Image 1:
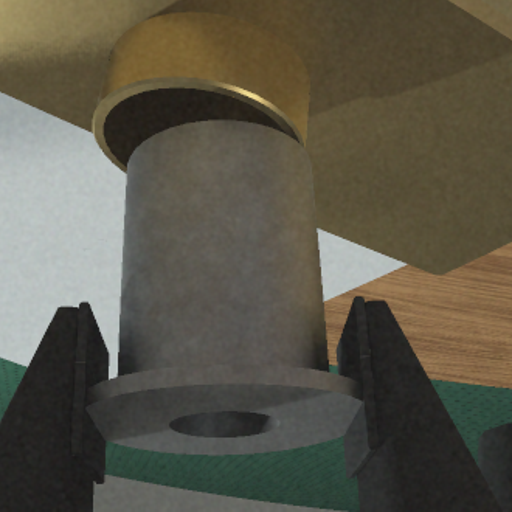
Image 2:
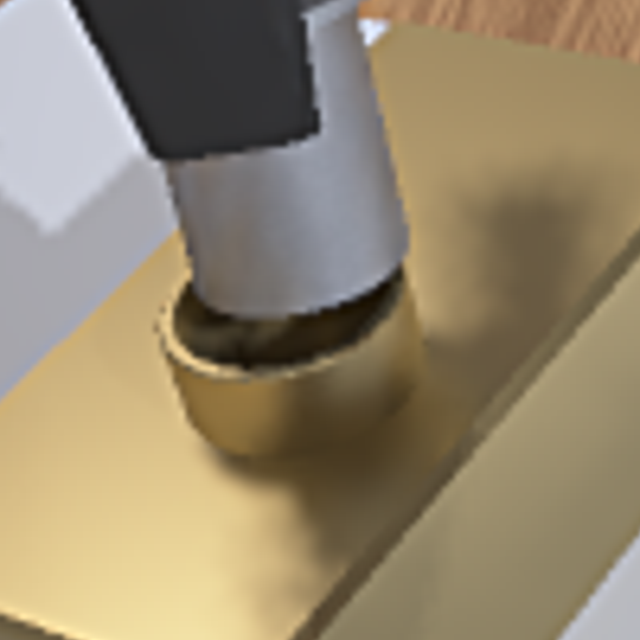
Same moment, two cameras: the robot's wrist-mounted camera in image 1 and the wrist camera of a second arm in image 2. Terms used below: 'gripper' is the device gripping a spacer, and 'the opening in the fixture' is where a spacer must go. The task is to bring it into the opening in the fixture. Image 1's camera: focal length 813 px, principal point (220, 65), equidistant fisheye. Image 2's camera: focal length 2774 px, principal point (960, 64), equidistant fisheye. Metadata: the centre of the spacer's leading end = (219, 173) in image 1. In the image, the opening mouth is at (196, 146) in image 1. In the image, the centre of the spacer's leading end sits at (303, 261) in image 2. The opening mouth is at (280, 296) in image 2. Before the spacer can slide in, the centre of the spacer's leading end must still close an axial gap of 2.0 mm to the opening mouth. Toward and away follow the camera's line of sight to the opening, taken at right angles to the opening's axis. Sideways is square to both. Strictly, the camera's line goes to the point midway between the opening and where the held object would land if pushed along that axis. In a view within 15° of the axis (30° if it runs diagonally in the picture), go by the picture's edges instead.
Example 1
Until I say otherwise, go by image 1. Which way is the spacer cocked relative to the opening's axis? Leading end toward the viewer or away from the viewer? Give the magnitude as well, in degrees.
1 degree away
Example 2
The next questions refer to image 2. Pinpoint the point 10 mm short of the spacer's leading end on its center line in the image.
(282, 180)
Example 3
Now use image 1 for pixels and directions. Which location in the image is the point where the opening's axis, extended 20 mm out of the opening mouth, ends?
(171, 285)
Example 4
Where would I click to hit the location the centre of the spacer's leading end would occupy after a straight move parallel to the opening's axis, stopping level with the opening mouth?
(221, 161)
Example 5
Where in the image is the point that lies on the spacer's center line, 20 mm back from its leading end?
(222, 314)
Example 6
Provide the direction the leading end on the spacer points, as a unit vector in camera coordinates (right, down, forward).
[-0.02, -0.77, 0.64]
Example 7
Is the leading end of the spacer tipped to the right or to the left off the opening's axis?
left
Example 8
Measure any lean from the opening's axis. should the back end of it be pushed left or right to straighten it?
left
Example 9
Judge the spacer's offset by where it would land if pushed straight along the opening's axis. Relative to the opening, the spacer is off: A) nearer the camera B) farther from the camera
B
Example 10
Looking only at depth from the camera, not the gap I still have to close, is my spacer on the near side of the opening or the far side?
It's on the far side.
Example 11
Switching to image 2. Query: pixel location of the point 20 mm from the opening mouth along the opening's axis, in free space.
(234, 146)
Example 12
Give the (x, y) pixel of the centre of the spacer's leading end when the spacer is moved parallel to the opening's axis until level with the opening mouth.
(307, 275)
